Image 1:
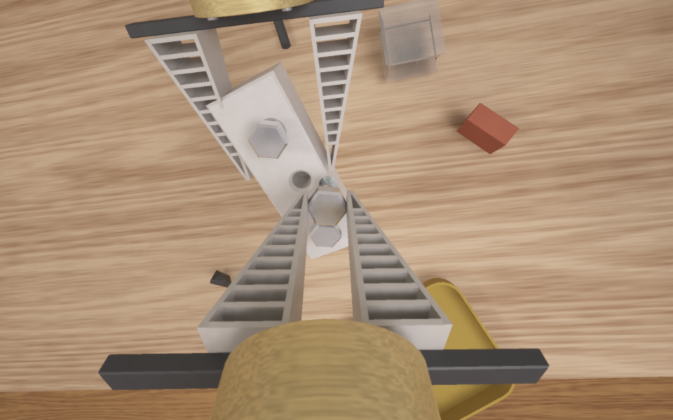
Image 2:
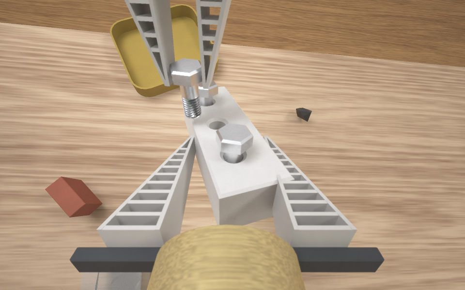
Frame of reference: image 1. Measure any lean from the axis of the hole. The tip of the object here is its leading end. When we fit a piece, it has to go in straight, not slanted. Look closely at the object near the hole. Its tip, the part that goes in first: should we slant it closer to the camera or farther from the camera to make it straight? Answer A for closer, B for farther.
A
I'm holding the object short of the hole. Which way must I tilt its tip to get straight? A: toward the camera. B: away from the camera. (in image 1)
A
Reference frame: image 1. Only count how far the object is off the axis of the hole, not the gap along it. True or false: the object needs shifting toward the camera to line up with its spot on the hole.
False
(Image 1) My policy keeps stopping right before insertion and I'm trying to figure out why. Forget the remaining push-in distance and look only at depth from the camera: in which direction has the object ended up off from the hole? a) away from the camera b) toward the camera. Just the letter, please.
b
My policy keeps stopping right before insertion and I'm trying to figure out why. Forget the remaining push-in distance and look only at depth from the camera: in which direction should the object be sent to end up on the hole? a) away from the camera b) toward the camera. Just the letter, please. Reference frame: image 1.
a
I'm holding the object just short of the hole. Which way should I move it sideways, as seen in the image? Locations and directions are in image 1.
Left.
